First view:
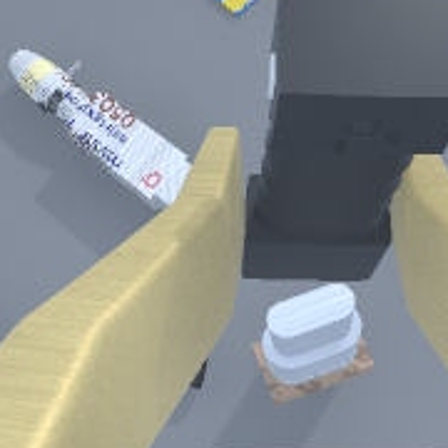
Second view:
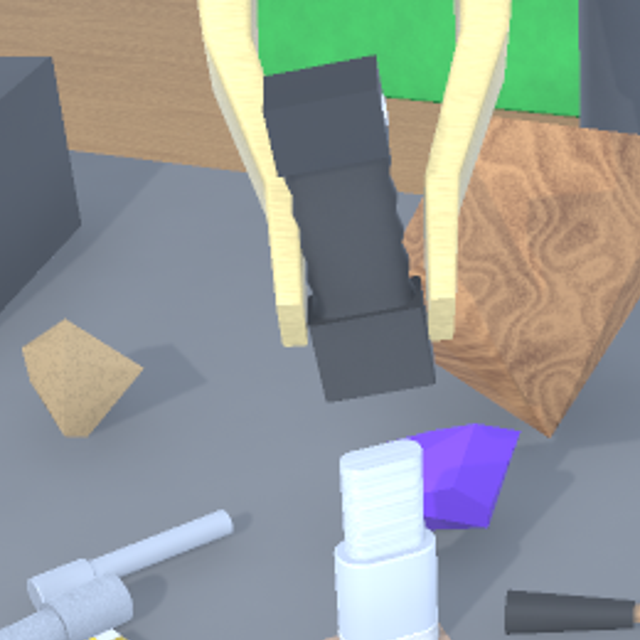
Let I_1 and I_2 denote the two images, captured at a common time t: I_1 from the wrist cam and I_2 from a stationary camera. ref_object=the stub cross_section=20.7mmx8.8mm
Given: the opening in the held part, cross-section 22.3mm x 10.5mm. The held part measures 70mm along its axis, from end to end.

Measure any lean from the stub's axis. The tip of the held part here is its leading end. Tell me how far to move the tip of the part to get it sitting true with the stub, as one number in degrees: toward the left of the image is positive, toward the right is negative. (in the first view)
-8°
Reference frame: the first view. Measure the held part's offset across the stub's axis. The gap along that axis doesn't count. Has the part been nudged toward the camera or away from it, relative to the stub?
Away from it
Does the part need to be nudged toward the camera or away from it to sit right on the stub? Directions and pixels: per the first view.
Toward it
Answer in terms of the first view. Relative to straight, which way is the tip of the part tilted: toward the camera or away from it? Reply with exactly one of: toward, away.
toward
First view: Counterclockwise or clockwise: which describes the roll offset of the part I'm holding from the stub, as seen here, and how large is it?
Clockwise, 20°.
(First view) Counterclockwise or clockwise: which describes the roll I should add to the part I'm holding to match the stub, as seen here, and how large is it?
Counterclockwise, 20°.
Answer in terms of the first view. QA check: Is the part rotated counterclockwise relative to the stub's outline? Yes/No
No
